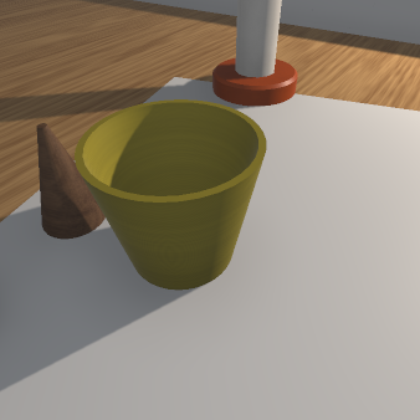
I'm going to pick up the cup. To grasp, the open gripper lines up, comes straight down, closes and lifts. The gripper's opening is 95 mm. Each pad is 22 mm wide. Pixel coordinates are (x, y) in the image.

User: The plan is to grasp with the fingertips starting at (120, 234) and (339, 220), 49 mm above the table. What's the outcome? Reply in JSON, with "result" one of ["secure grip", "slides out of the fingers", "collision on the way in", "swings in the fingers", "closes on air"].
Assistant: {"result": "collision on the way in"}
